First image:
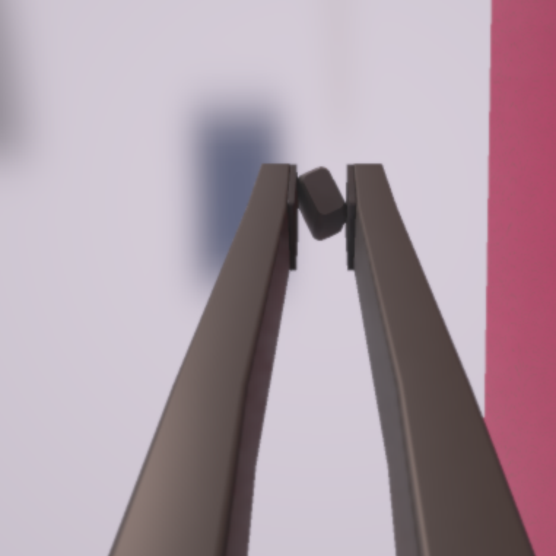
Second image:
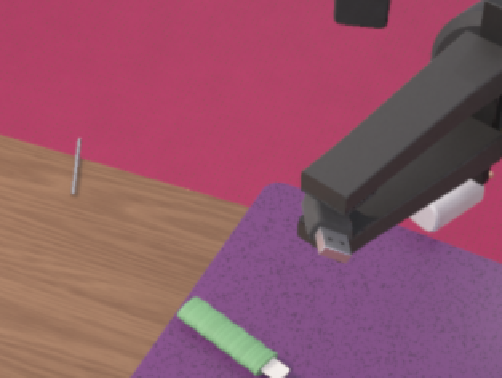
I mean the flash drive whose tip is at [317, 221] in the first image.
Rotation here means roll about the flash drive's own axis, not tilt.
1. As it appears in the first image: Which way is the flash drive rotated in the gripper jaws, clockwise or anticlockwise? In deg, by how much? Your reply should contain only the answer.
26 degrees anticlockwise
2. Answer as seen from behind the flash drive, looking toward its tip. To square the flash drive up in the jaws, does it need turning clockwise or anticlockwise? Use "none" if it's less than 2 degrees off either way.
clockwise
